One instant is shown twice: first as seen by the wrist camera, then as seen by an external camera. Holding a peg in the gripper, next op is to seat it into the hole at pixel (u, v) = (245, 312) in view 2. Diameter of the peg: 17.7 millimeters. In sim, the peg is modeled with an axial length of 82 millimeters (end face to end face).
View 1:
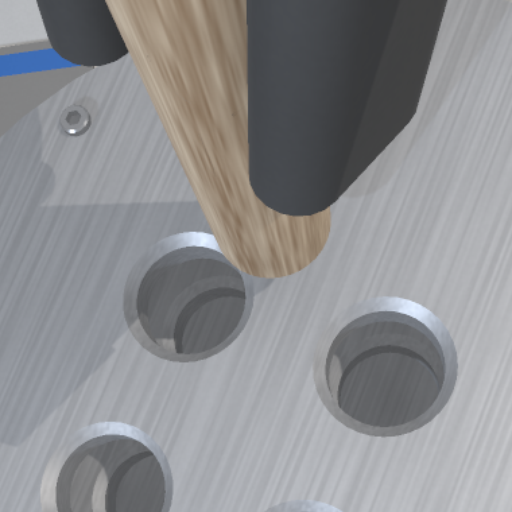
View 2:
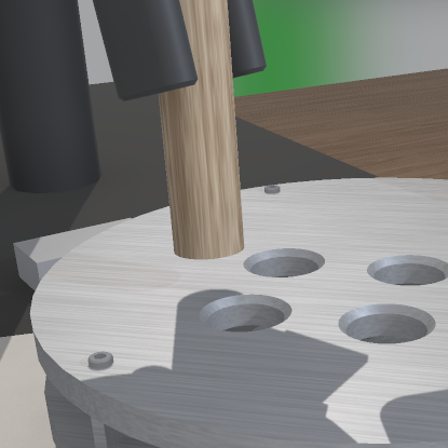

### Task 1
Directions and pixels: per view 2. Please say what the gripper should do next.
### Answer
Tilt the peg's back end 3.4 deg toward the viewer, pivoting on its tip. Move the peg 8 mm to the right and 16 mm toward the viewer. Then push it straight in.
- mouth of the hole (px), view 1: [187, 296]
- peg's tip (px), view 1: [272, 222]
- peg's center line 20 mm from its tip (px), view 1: [255, 159]
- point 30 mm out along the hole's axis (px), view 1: [126, 226]
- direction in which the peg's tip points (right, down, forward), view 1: [0.11, 0.18, 0.98]
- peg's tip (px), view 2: [209, 249]
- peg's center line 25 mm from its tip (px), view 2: [200, 149]
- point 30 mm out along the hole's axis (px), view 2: [237, 191]
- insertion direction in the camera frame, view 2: [0.04, 0.90, 0.44]
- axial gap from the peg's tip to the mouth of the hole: 11 mm
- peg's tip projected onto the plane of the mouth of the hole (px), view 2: [212, 290]
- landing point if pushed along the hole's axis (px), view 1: [283, 248]
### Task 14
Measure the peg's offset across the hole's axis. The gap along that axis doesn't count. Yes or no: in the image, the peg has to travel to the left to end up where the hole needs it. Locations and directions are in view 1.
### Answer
Yes
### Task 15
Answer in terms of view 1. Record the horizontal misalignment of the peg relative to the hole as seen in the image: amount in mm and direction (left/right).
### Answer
16 mm right
